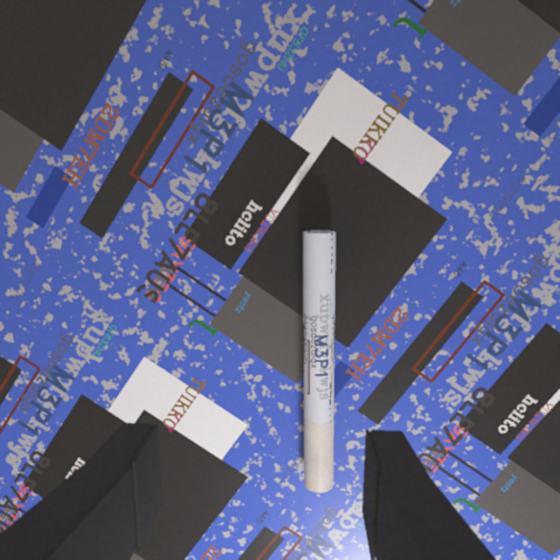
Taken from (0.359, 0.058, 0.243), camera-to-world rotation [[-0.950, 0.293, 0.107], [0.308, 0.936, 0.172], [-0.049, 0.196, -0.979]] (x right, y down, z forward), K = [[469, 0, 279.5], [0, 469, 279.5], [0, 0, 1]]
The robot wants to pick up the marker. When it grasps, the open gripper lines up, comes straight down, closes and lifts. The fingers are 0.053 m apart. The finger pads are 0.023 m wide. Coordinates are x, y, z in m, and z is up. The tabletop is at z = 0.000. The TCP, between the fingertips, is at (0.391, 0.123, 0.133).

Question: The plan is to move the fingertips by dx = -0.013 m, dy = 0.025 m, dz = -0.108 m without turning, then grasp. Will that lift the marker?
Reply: No
